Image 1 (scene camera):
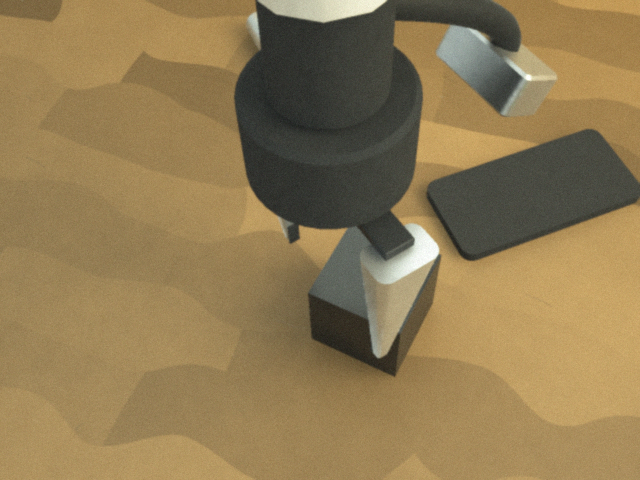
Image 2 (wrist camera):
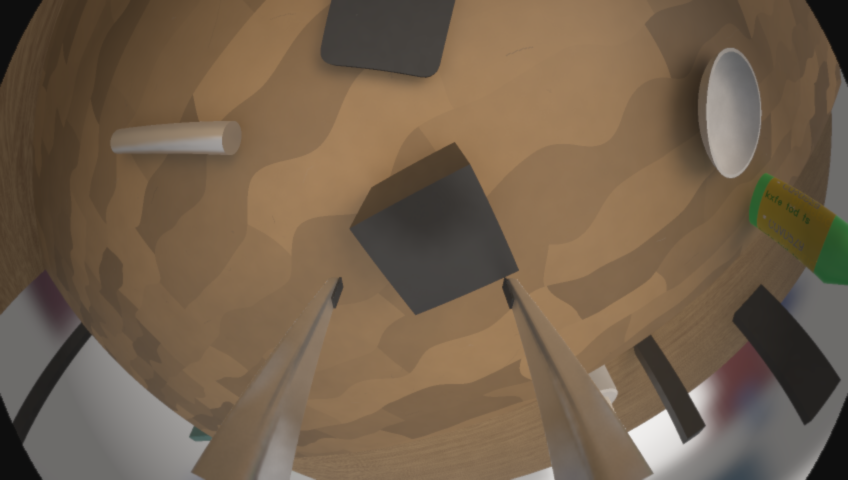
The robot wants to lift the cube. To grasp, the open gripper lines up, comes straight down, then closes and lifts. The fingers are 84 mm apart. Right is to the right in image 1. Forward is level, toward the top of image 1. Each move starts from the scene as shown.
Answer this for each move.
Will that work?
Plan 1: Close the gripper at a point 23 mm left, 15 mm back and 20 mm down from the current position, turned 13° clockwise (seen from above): No.
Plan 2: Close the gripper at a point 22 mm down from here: No.
